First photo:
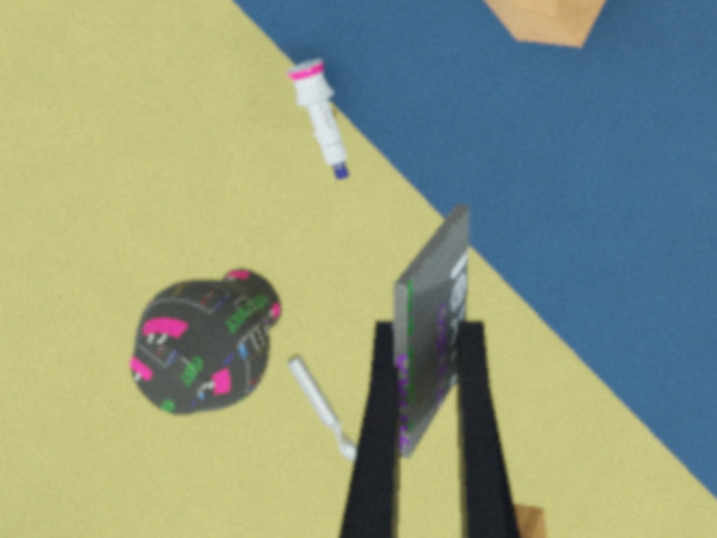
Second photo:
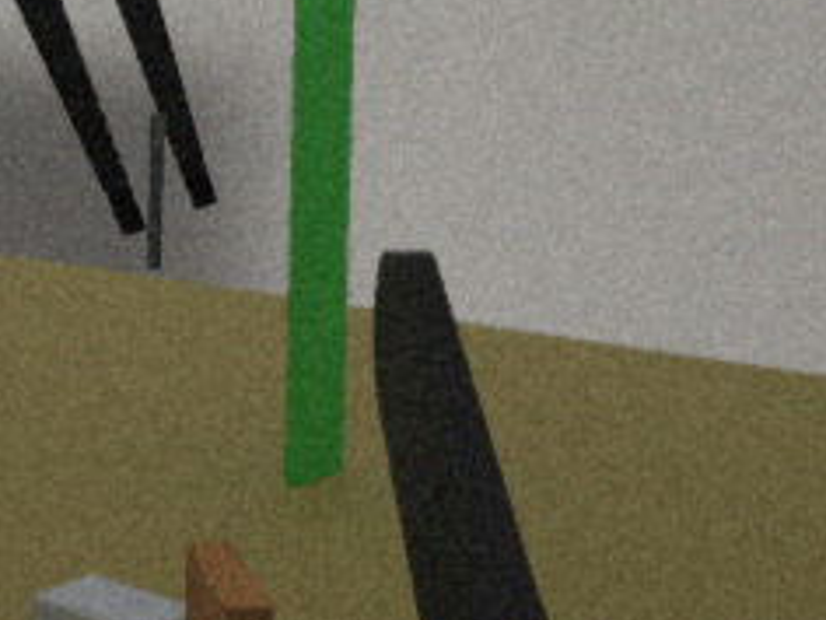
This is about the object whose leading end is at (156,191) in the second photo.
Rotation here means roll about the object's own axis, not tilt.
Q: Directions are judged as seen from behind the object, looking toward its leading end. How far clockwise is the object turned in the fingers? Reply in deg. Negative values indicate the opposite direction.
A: -23

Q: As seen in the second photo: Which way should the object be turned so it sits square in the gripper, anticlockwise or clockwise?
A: Anticlockwise

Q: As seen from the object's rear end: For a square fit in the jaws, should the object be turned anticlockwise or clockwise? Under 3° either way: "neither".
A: Clockwise

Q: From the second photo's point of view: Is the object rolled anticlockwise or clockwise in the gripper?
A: Clockwise
